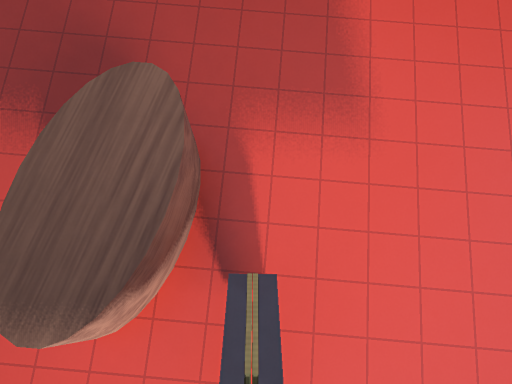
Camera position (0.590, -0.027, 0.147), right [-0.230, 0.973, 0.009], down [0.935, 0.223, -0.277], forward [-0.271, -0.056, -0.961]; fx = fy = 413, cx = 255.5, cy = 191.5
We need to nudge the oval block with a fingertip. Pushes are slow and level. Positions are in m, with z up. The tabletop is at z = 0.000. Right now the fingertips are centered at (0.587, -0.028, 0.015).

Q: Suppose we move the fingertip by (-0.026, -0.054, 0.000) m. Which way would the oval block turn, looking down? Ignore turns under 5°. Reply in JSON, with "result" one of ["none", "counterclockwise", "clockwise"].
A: {"result": "counterclockwise"}

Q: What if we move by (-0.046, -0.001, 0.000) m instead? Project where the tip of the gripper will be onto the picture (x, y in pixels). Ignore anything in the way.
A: (282, 162)

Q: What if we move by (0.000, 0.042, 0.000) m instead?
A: (386, 331)

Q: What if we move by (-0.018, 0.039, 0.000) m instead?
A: (386, 270)

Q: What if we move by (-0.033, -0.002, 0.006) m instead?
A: (271, 193)
